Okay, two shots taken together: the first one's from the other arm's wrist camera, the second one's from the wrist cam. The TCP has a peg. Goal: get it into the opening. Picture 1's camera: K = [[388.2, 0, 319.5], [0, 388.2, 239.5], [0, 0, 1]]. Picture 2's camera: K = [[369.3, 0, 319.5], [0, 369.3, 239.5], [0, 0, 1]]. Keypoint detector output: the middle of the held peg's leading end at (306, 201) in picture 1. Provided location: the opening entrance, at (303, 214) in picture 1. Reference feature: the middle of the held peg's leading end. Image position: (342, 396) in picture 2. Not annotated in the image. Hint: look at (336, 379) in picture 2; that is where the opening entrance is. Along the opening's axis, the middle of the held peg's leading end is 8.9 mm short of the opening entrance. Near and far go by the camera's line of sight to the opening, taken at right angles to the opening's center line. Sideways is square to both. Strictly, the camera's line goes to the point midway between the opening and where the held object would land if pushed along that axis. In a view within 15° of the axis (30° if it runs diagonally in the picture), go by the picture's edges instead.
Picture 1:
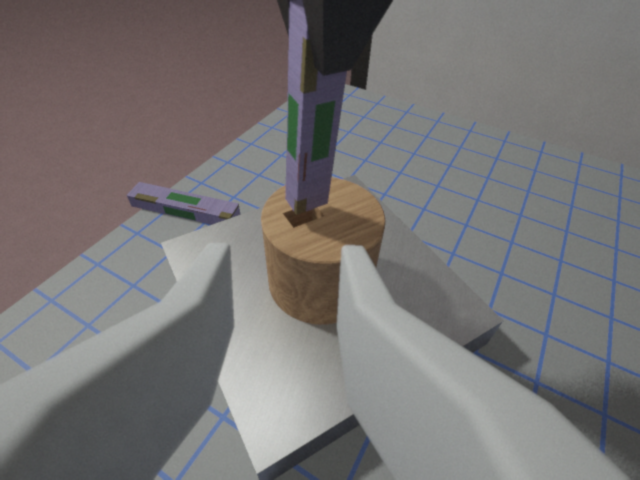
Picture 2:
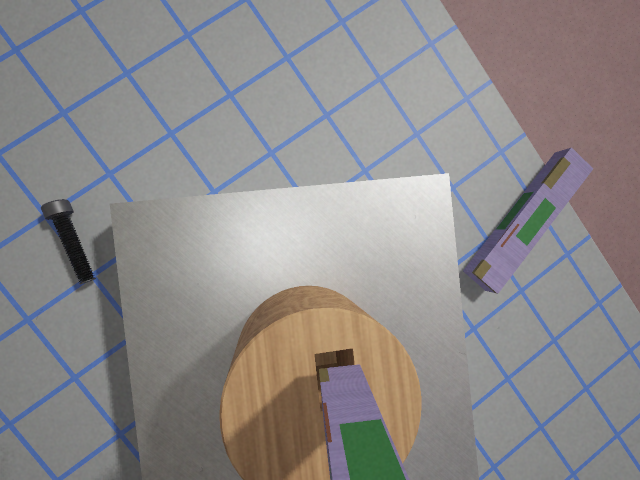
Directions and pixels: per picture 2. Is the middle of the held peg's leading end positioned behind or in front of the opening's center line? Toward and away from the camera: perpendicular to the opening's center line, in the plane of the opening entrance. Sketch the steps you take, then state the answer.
Picture 2: tip at (342, 396), opening at (336, 379)
Picture 1: tip at (306, 201), opening at (303, 214)
Let g be the gap along the axis, d the offset away from picture 2's camera, and s the offset to the right in picture 2
s ≈ -0.7 mm
In picture 2 it looks 5.1 mm out along the axis: 0.4 g + 0.92 d + 0.01 s = 5.1
In picture 1 it looks 7.0 mm out along the axis: 0.73 g + 0.5 d + 0.47 s = 7.0
Solving: g = 8.9 mm, d = 1.7 mm
So: Behind
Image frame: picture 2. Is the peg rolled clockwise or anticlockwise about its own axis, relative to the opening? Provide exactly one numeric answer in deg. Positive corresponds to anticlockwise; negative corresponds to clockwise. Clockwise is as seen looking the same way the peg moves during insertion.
-1
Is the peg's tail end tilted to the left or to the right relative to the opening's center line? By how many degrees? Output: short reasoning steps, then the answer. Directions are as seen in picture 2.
Tip at (342, 396)
30 mm back along its center line: (357, 458)
If it were straight, that would be at (367, 454)
The difference has a component of 11.4 px to the left
At about 4.53 px/mm, that's 11.4 / 4.53 = 2.5 mm
Its tail end leans asin(2.5 / 30) = 5° that way, so its tip points to the right
So: Left, 5°
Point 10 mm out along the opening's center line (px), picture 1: (303, 200)
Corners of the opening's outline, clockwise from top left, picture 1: (282, 213), (312, 201), (324, 216), (293, 228)
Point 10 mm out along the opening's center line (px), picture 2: (342, 392)
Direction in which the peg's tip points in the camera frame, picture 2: [-0.05, -0.03, 1.00]
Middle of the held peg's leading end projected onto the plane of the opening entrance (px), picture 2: (336, 385)
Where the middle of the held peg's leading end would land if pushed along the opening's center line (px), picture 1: (306, 213)
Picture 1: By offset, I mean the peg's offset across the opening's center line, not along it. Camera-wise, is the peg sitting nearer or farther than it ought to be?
farther
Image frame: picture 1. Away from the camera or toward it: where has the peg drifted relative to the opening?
Away from it
